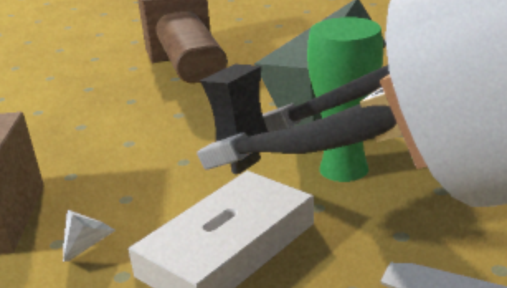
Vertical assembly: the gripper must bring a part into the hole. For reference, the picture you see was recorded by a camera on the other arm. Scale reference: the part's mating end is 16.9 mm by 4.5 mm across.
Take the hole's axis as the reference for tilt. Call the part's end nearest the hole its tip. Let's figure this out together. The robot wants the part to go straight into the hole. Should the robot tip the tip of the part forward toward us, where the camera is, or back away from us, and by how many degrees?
Back away from us, 6 degrees.
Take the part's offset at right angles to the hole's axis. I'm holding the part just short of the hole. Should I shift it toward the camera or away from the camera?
I should shift it toward the camera.
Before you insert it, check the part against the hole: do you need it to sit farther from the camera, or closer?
Closer
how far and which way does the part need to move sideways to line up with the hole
13.0 mm left
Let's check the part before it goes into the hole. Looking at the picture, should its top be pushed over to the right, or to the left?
Right
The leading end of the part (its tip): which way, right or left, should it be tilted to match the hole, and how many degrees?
Left, 4°
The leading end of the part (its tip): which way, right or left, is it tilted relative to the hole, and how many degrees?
Right, 4°
